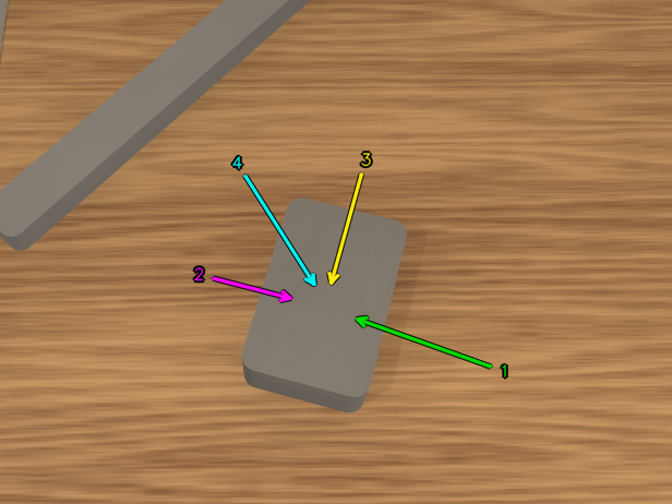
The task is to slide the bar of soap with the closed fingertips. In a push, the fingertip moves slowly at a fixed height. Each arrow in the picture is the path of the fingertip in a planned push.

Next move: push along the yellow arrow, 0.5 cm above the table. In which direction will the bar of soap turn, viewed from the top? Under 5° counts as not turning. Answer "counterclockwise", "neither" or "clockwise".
neither

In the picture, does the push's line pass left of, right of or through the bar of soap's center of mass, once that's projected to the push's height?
Through it

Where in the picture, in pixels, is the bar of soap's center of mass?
(325, 303)

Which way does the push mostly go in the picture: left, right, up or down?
down

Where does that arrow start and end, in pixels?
From (361, 174) to (331, 282)
